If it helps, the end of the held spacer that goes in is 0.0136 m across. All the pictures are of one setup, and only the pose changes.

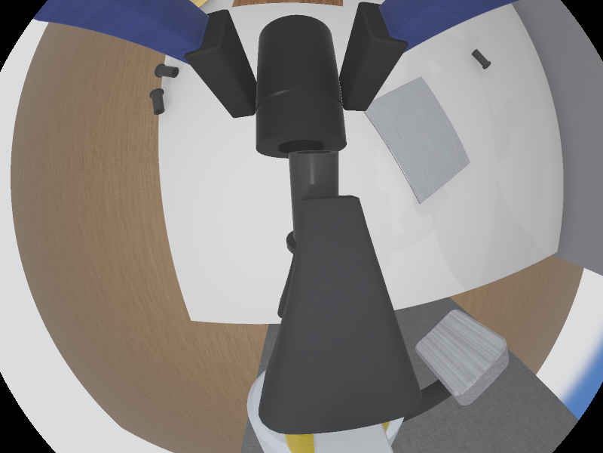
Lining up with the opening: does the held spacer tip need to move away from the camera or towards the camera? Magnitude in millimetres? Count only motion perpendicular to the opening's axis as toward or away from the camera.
away, 3.5 mm
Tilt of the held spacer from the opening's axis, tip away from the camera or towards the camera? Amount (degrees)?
towards, 20.1°
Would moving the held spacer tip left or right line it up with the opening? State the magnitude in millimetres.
left, 3.4 mm
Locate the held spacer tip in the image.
(313, 152)
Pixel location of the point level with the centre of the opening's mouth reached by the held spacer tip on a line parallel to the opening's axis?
(313, 143)

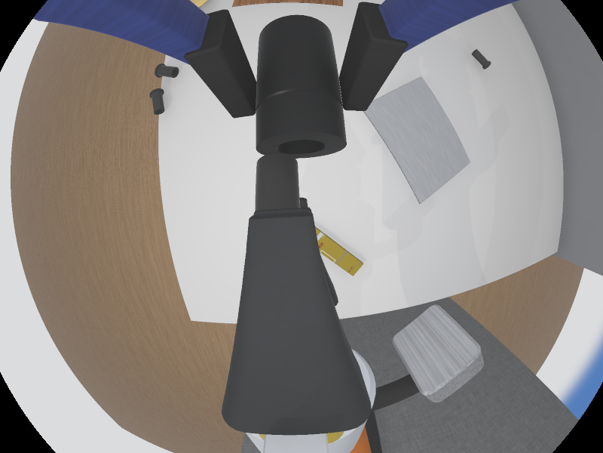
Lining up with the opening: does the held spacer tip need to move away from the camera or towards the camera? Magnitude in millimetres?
towards, 9.3 mm
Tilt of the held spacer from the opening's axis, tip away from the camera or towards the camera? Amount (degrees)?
away, 19.8°
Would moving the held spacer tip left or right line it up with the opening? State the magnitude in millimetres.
right, 7.7 mm
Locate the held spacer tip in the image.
(277, 164)
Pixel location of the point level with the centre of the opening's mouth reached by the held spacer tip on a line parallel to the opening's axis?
(276, 156)

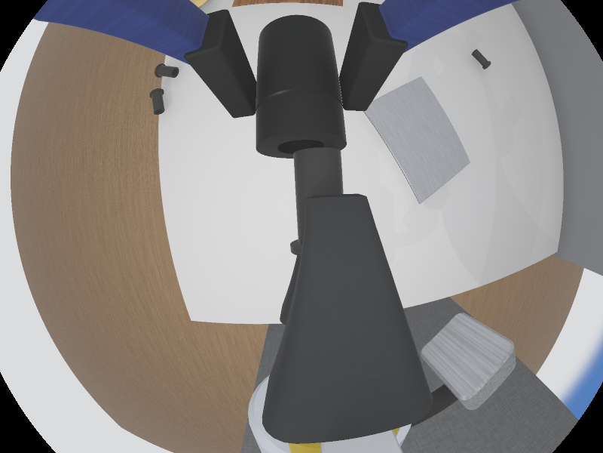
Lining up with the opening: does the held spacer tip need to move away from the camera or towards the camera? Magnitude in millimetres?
0.0 mm
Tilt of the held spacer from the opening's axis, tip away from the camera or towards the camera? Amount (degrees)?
towards, 3.4°
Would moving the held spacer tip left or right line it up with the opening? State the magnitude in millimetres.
left, 4.5 mm
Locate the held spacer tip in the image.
(317, 152)
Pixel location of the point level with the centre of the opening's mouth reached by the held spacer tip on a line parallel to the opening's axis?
(316, 146)

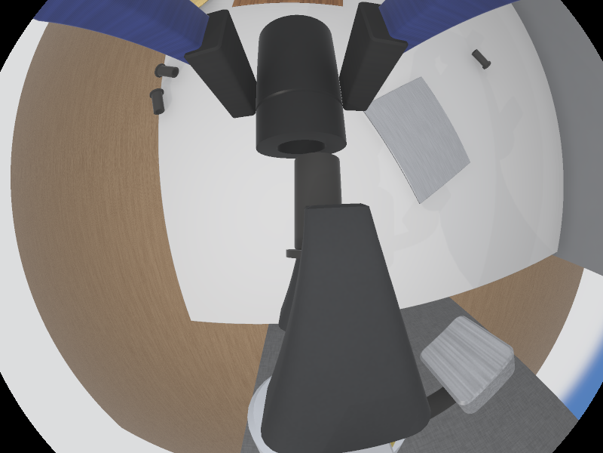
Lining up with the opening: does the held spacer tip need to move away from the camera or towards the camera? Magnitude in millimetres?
towards, 3.0 mm
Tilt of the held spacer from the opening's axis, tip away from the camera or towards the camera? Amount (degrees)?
away, 9.3°
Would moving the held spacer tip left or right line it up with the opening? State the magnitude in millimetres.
left, 4.4 mm
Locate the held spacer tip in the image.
(317, 161)
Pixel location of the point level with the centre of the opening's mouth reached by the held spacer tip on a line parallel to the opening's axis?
(316, 149)

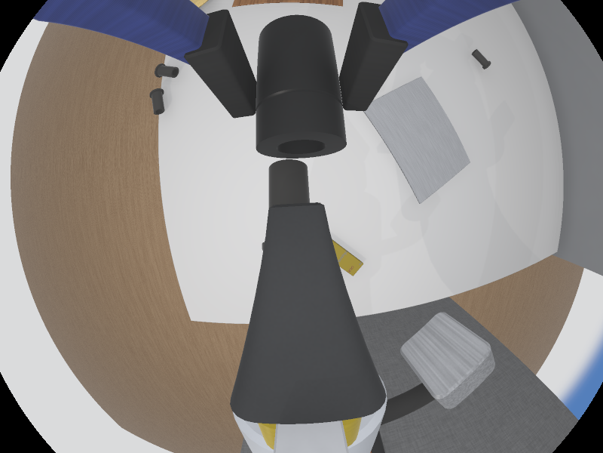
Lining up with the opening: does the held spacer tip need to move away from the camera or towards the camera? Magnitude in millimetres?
towards, 13.8 mm
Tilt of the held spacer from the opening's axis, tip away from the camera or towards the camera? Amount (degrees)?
away, 15.9°
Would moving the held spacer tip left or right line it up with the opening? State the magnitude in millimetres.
right, 4.5 mm
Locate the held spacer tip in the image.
(288, 168)
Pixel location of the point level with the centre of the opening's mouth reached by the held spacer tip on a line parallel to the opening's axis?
(287, 159)

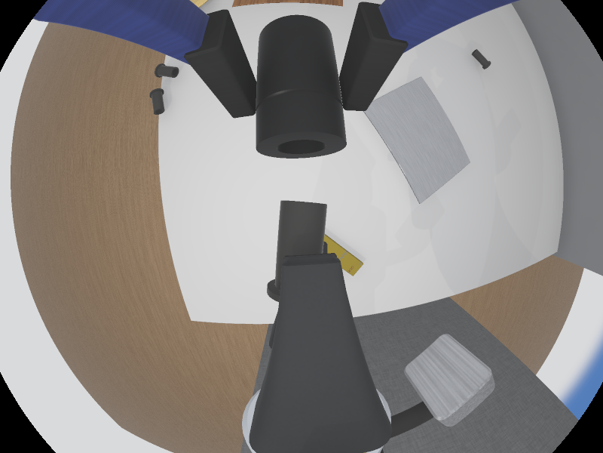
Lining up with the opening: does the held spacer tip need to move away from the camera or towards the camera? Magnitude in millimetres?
towards, 1.9 mm
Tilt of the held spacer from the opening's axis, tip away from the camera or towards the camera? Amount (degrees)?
towards, 0.4°
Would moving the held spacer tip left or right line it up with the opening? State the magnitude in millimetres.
right, 0.1 mm
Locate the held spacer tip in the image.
(303, 202)
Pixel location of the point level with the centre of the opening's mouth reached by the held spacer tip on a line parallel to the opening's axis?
(301, 149)

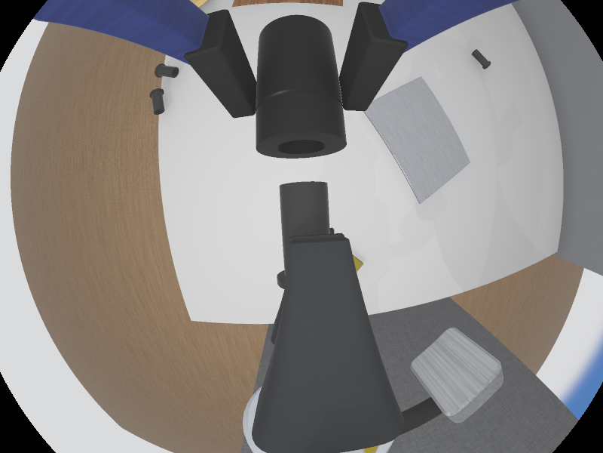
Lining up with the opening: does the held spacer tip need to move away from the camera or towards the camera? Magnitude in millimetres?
0.0 mm
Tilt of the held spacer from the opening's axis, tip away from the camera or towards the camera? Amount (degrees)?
0.0°
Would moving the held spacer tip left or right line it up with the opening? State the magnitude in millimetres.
0.0 mm
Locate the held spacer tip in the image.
(303, 184)
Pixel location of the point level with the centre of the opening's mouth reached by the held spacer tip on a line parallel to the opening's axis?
(301, 147)

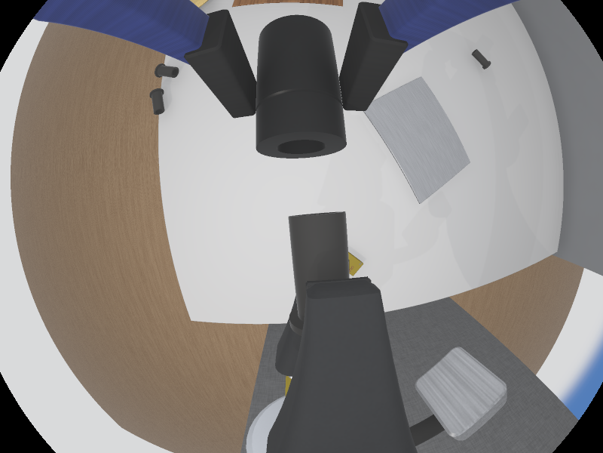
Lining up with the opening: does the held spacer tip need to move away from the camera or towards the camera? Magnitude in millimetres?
away, 9.7 mm
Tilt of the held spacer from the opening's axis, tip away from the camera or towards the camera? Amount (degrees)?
away, 0.1°
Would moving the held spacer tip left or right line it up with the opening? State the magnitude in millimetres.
left, 3.1 mm
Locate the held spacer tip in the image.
(316, 213)
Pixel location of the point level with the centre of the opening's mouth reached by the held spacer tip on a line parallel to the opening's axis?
(312, 135)
